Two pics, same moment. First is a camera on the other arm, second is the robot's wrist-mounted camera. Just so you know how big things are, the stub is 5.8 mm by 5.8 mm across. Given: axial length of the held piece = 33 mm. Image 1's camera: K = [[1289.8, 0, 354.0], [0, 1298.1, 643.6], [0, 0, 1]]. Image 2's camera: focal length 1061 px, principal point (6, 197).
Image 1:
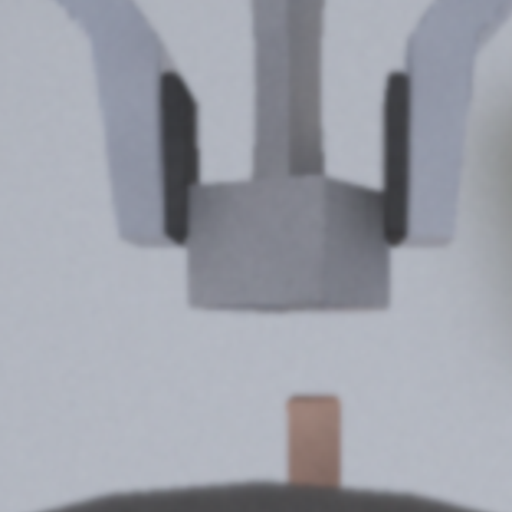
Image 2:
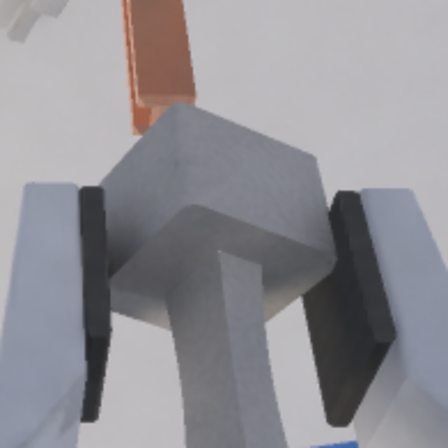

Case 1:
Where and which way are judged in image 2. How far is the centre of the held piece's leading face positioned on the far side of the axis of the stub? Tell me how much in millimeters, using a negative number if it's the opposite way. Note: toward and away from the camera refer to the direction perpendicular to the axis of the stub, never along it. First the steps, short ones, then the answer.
Image 2: leading end at (198, 179), stub at (164, 121)
Image 1: leading end at (291, 309), stub at (314, 394)
Let g be the gap along the axis, d the offset away from image 2's camera, and s the offset to the right in image 2
s ≈ 2.5 mm
In image 2 it looks 5.9 mm out along the axis: 0.72 g + 0.7 d - 0.01 s = 5.9
In image 1 it looks 8.7 mm out along the axis: 1.0 g + 0.02 d = 8.7
Solving: g = 8.7 mm, d = -0.5 mm
Final answer: -0.5
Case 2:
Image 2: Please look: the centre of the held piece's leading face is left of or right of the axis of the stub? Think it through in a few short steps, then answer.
Leading end at (198, 179), stub at (164, 121)
Gap along the axis ≈ 8.7 mm
Pushed straight on, it lands at (189, 114)
Its miss has a component of 25.6 px right
Scale that way ≈ 10.08 px/mm
Offset = 25.6 / 10.08 = 2.5 mm
Final answer: Right
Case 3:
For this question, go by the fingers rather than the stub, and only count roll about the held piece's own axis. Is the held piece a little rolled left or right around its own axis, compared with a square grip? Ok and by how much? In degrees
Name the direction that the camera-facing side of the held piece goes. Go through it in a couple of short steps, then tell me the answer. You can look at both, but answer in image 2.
Across its leading end, its midline runs from (125, 151) to (266, 205)
Square in the fingers, that would run from (112, 178) to (283, 181)
So it's rolled about 27° right
Final answer: Right, 27 degrees
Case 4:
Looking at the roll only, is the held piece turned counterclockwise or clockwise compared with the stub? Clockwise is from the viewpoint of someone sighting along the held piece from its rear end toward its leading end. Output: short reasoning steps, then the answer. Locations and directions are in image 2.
Across its leading end, its midline runs from (125, 151) to (266, 205)
Matched to the stub, that would run from (112, 178) to (283, 181)
So it's rolled about 27° clockwise
Final answer: Clockwise
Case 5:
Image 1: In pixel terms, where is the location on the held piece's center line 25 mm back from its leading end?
(288, 53)
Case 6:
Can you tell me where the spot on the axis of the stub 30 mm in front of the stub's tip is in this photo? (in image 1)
(312, 95)
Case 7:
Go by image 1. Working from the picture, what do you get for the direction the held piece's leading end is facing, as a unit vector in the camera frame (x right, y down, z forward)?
[0.00, 0.98, 0.21]
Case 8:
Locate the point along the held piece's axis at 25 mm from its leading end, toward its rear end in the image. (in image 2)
(230, 415)
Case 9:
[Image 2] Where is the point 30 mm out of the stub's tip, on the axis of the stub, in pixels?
(193, 380)
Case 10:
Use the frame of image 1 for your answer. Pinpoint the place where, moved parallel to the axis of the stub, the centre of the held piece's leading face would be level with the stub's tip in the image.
(292, 394)
